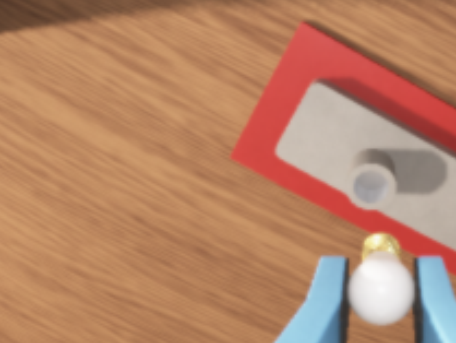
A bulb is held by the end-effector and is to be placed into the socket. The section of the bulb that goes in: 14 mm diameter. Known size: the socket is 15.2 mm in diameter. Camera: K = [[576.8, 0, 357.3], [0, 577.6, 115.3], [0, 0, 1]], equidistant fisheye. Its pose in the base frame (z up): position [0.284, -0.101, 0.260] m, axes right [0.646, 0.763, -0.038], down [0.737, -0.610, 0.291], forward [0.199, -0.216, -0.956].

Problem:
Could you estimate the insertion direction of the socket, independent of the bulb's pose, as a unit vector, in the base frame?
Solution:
[0.00, 0.00, -1.00]
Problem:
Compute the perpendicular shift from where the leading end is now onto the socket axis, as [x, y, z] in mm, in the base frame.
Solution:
[-9.1, 1.6, 0.0]
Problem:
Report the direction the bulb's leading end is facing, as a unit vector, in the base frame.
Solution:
[0.00, 0.00, -1.00]
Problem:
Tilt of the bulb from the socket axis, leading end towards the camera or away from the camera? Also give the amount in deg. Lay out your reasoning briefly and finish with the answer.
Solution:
If it were straight, the bulb would be seen about 30° from end-on
It's seen about 30° from end-on
Its back end leans 30 - 30 = 0°
So: 0 degrees
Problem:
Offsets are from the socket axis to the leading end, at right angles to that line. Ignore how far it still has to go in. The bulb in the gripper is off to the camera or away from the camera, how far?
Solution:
Away from the camera, 8.0 mm.
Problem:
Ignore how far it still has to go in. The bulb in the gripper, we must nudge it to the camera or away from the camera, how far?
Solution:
To the camera, 8.0 mm.
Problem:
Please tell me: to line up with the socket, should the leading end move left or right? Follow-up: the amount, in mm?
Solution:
Left, 4.7 mm
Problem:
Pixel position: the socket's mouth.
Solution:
(370, 187)
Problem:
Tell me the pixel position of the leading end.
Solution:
(381, 248)
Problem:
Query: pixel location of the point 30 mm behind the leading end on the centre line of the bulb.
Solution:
(381, 293)
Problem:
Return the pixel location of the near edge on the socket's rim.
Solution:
(371, 170)
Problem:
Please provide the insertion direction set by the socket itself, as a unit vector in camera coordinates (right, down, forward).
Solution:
[0.04, -0.29, 0.96]
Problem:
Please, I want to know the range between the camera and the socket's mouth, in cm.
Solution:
24.6 cm
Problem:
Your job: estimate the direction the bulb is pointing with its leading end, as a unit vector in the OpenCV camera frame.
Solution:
[0.04, -0.29, 0.96]
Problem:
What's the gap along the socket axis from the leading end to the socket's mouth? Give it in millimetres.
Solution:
38.0 mm
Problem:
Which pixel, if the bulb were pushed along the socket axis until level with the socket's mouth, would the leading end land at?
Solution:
(381, 204)
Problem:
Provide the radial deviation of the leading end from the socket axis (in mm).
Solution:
9.3 mm
